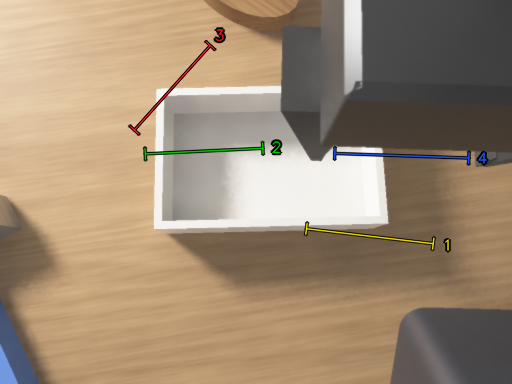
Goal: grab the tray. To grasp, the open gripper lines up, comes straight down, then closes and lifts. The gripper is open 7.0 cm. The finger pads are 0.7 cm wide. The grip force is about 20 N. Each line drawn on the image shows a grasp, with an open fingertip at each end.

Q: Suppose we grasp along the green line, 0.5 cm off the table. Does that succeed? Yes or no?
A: Yes
